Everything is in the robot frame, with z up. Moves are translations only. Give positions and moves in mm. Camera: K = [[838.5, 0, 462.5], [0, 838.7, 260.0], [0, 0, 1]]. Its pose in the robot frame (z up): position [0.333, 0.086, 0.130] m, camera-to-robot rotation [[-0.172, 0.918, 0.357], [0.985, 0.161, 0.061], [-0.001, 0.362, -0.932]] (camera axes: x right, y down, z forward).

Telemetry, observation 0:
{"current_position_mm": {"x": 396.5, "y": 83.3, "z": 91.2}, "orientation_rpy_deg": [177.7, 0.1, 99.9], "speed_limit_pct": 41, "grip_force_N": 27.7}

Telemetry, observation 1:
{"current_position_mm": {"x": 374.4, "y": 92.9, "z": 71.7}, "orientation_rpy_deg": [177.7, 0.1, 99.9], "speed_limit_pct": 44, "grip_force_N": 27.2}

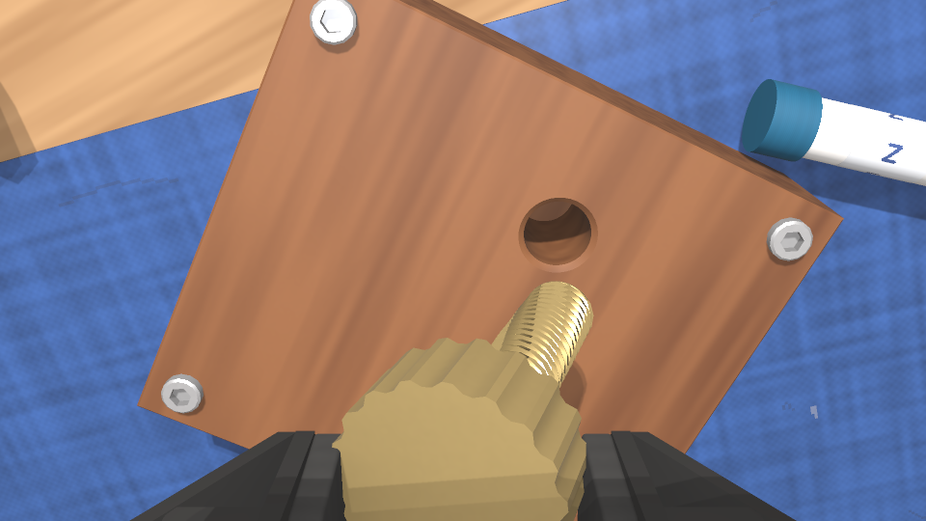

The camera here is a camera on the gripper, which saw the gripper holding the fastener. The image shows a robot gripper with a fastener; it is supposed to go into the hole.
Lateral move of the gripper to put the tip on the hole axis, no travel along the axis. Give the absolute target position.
{"x": 372.2, "y": 94.5, "z": 71.7}
